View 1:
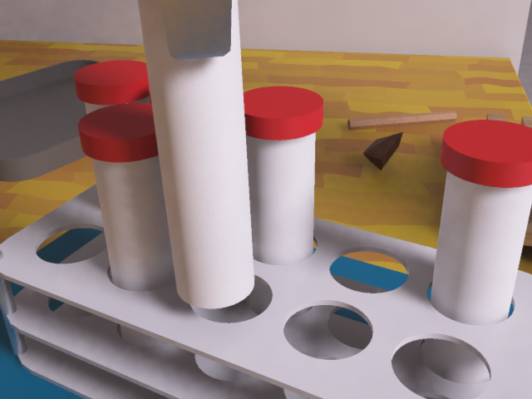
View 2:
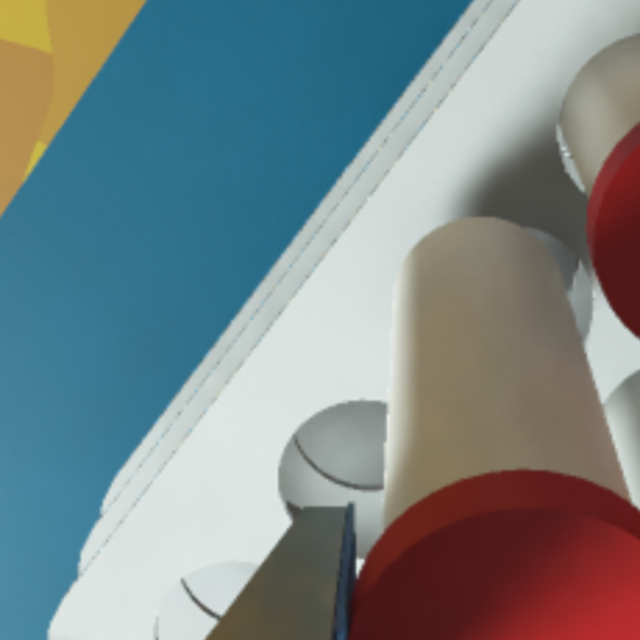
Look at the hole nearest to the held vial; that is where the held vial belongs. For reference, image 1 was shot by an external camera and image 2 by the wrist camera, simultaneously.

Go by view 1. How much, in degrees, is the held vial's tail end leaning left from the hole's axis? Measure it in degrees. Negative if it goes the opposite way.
1
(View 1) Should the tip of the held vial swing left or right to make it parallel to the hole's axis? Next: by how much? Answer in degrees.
Left, 1°
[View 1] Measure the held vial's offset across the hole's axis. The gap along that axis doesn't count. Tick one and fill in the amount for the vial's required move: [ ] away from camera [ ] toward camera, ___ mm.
Away from camera, 4 mm
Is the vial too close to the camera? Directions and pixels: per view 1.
Yes.
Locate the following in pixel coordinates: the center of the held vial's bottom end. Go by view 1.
(215, 286)
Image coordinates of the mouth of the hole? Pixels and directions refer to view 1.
(231, 295)
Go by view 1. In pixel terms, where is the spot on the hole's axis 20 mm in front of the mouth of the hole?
(227, 241)
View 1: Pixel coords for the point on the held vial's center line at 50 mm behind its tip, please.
(200, 131)
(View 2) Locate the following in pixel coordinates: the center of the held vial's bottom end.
(478, 297)
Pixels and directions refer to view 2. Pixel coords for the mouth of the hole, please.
(503, 312)
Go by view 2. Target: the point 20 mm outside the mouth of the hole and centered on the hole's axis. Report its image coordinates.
(512, 364)
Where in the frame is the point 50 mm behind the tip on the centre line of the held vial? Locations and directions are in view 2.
(497, 444)
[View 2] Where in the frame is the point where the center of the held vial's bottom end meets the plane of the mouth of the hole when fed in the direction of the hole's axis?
(476, 281)
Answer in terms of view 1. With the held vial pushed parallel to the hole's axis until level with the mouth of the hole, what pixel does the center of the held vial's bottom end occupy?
(217, 304)
